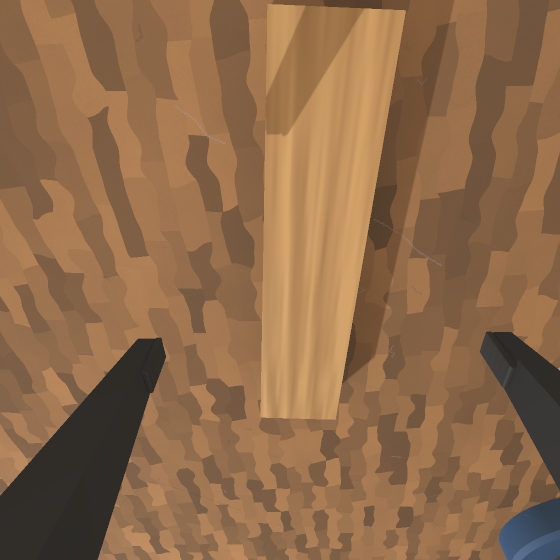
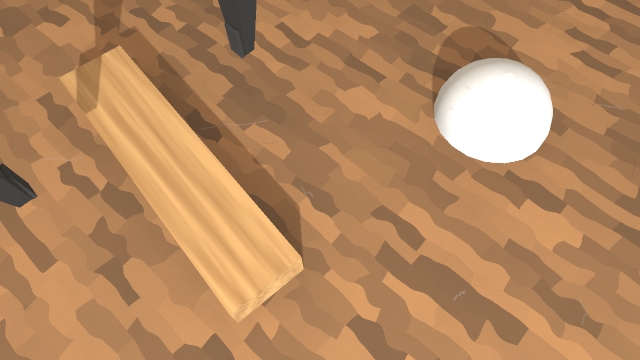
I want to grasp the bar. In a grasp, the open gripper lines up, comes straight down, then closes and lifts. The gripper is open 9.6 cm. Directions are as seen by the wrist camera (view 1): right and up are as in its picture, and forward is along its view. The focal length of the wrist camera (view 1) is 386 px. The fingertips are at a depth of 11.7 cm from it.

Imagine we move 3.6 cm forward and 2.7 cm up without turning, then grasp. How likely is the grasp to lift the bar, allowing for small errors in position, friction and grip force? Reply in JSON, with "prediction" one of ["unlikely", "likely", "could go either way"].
{"prediction": "likely"}

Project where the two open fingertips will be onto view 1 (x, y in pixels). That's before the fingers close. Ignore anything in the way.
(191, 264) and (433, 258)

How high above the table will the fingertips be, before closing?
0.7 cm
